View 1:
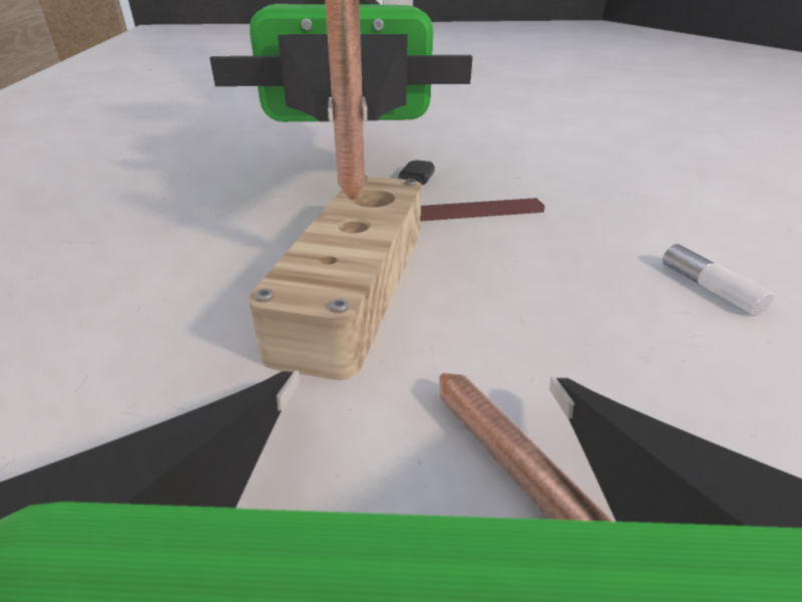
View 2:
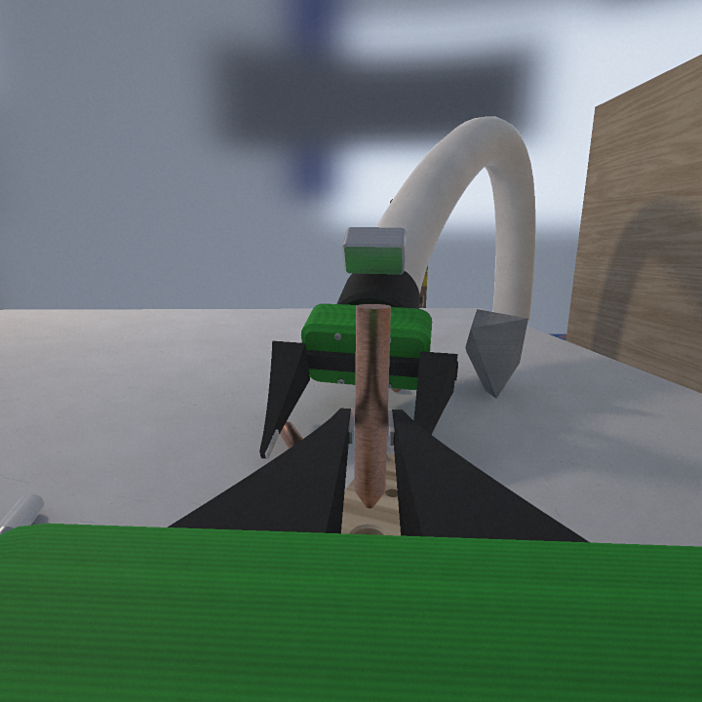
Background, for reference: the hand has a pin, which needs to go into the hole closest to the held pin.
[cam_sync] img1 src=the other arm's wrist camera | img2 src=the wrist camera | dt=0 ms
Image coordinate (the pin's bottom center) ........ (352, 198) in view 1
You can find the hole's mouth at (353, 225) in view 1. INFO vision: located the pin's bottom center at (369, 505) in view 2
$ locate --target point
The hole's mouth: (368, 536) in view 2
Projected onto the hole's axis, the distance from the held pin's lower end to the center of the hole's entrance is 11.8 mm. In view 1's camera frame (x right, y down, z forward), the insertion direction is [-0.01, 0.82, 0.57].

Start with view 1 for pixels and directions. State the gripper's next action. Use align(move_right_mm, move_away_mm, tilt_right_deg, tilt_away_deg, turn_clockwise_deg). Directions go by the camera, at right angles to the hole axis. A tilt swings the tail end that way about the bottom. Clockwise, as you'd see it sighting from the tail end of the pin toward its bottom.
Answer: align(0.0, 0.2, 0, 0, 0)
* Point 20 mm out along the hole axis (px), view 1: (351, 177)
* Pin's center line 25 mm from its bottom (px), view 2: (370, 437)
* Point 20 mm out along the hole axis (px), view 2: (369, 484)
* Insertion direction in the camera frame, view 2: [-0.01, 0.97, 0.23]
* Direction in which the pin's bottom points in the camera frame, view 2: [-0.01, 0.97, 0.23]
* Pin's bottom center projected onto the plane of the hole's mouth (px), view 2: (369, 536)
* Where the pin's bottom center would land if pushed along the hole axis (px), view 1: (353, 225)
